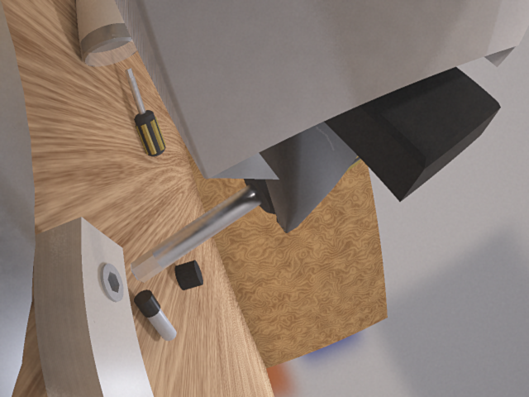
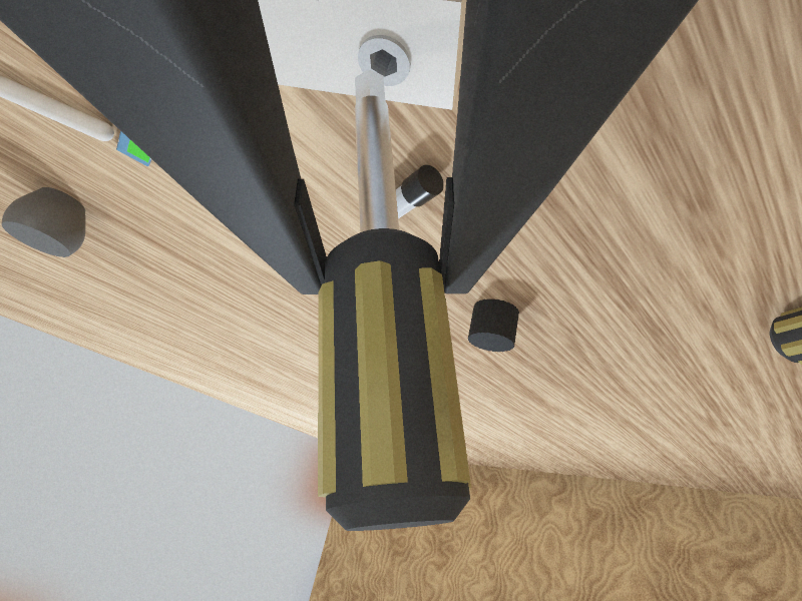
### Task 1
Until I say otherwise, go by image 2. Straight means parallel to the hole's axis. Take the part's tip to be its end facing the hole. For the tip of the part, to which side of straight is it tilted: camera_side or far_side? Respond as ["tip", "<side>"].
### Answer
["tip", "far_side"]
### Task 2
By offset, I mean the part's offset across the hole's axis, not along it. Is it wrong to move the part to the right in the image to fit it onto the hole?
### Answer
No
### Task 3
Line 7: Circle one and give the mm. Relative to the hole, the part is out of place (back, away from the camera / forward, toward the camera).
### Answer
Forward, toward the camera, 3.0 mm
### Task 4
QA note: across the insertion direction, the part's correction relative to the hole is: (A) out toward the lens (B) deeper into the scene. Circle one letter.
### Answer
B
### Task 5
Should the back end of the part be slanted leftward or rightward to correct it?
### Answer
It should be slanted leftward.
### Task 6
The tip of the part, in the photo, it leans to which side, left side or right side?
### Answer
left
